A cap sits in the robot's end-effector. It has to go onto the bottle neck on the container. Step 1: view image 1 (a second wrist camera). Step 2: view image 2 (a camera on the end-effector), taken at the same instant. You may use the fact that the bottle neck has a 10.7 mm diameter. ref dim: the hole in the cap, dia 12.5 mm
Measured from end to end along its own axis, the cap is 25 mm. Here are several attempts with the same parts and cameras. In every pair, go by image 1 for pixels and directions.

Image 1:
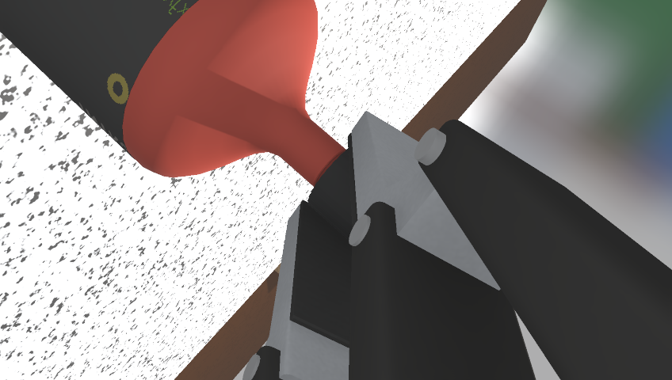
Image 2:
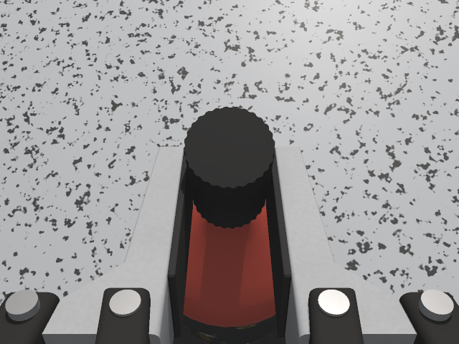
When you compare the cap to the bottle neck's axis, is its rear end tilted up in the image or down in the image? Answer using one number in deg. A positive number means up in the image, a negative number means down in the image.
0.0
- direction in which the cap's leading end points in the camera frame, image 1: [-0.74, -0.65, 0.20]

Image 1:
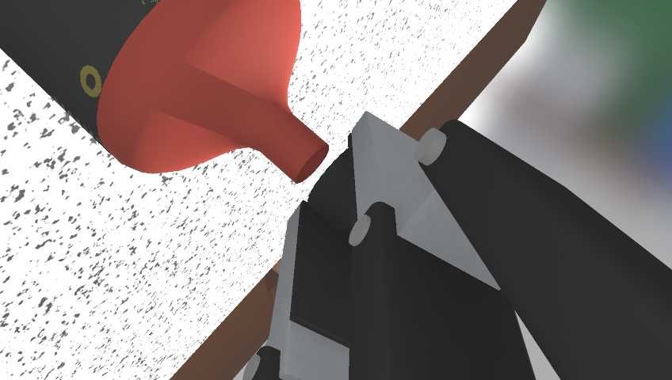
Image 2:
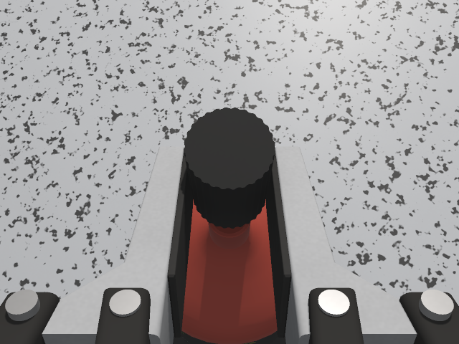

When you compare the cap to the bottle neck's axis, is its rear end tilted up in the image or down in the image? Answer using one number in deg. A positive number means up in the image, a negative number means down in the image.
-0.2
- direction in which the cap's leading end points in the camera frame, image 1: [-0.73, -0.65, 0.21]

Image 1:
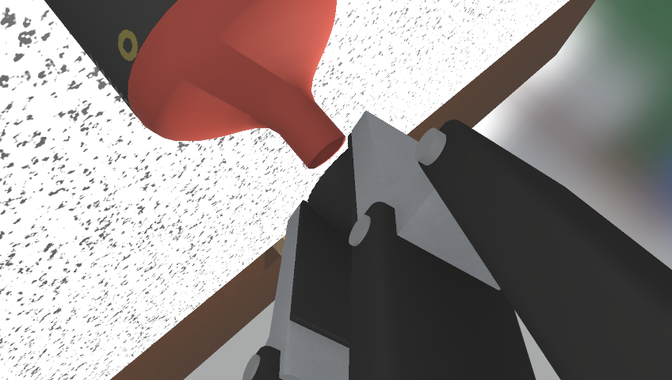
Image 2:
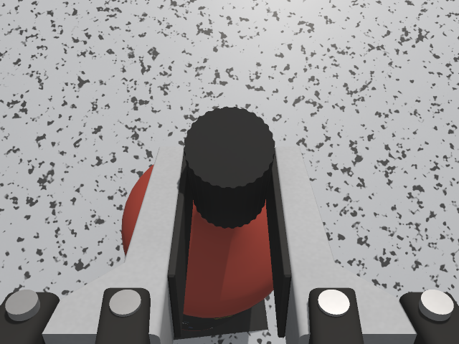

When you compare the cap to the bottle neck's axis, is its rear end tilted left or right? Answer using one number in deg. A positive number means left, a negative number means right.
-8.1
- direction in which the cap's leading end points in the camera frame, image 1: [-0.74, -0.65, 0.20]

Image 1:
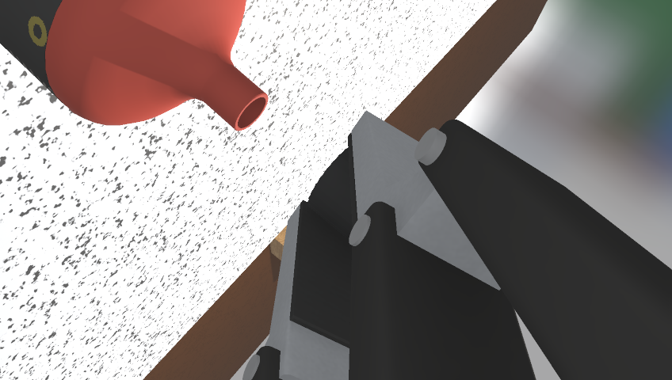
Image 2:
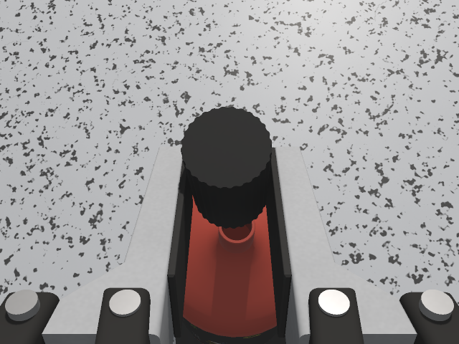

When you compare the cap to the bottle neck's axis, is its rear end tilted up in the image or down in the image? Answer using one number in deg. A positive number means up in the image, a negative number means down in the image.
2.0
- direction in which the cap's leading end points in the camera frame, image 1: [-0.76, -0.62, 0.22]

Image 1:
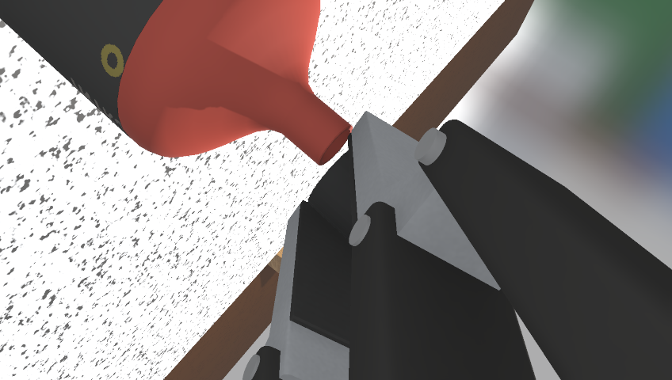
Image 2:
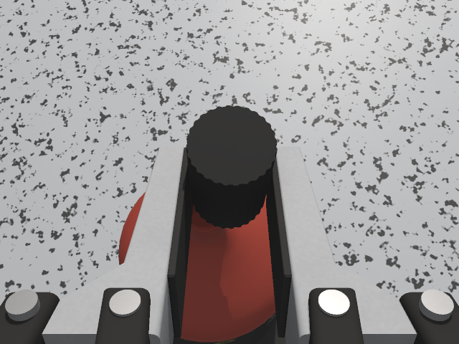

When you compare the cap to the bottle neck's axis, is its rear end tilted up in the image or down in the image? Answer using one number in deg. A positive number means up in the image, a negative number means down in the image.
-1.6
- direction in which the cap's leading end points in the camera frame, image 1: [-0.73, -0.66, 0.17]

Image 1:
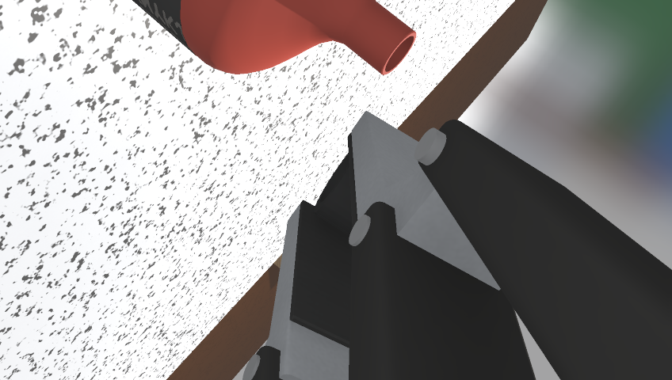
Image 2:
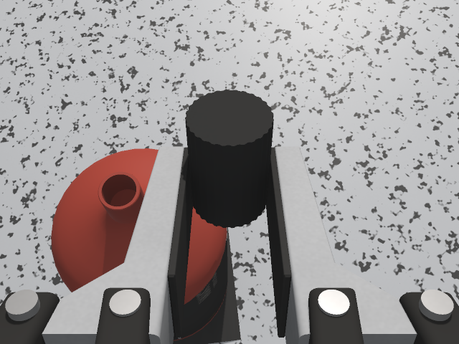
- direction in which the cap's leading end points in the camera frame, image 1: [-0.83, -0.54, -0.12]
